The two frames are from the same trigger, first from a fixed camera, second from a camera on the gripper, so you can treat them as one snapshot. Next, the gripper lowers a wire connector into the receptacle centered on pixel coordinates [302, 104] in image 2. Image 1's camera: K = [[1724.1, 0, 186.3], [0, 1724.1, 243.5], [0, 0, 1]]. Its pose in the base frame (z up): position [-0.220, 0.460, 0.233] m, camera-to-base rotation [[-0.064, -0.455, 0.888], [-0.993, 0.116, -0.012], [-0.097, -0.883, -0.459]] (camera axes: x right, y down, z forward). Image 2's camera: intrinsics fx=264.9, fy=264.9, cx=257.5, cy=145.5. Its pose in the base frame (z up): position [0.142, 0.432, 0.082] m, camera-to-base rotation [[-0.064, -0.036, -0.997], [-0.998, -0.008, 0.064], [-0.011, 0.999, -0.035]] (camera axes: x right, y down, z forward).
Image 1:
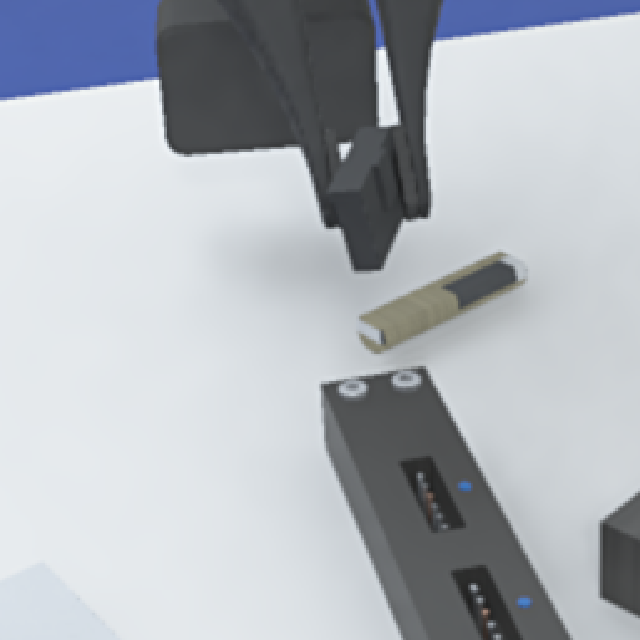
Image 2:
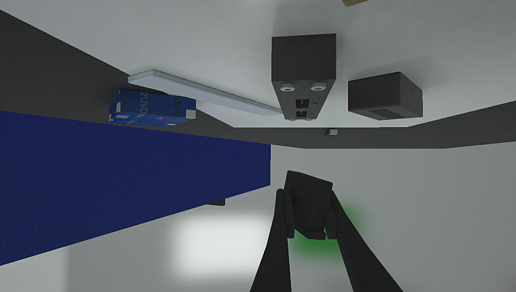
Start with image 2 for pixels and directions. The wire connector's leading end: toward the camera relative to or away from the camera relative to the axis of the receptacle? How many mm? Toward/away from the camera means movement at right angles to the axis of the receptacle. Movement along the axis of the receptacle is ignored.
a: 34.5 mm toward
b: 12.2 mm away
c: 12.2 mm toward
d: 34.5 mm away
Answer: a
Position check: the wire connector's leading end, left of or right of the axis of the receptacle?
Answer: Right
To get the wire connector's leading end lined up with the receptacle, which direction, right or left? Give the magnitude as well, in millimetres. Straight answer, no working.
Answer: Left, 2.4 mm
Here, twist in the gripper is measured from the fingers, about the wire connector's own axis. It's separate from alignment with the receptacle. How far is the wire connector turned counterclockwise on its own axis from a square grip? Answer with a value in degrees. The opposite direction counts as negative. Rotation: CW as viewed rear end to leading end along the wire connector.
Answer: -22.4
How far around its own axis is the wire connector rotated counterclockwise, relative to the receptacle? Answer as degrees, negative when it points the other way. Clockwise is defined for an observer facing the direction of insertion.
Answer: -28.8
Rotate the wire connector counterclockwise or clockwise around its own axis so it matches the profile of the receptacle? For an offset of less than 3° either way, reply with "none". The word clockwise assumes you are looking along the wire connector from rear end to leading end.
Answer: Counterclockwise
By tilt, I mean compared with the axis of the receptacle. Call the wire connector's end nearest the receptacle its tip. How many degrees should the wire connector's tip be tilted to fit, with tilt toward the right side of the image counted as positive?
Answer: -10.6°
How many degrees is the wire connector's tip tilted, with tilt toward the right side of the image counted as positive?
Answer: 10.6°
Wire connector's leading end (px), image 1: (381, 240)
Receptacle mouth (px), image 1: (431, 493)
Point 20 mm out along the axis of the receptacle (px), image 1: (427, 393)
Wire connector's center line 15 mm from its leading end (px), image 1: (362, 168)
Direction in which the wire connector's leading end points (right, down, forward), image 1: [0.28, 0.84, 0.47]
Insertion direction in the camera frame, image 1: [0.10, 0.88, 0.46]
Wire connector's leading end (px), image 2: (308, 175)
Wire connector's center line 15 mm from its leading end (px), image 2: (299, 219)
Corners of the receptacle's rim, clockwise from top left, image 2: (295, 99), (309, 99), (307, 108), (296, 108)
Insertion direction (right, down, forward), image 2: [0.01, -1.00, 0.04]
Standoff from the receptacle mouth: 30.9 mm
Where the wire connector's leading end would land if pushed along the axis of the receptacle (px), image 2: (308, 84)
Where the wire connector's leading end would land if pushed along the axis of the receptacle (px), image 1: (389, 386)
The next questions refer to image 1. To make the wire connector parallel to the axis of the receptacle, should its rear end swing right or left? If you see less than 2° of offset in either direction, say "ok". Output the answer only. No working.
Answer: Right
